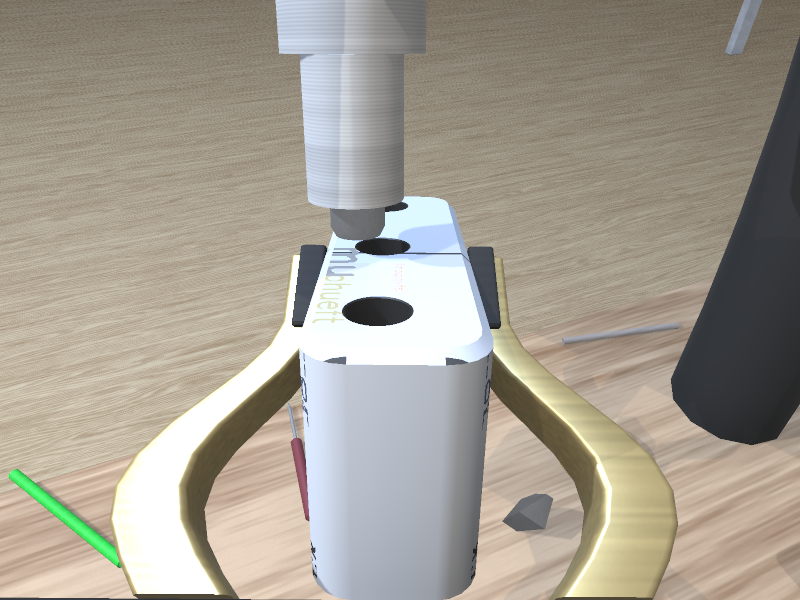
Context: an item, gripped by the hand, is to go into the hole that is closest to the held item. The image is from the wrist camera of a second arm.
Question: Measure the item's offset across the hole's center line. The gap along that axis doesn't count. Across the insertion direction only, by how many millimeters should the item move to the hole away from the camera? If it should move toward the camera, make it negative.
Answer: +4.7 mm

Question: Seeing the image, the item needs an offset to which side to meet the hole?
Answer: The right

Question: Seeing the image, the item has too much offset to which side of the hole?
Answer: The left
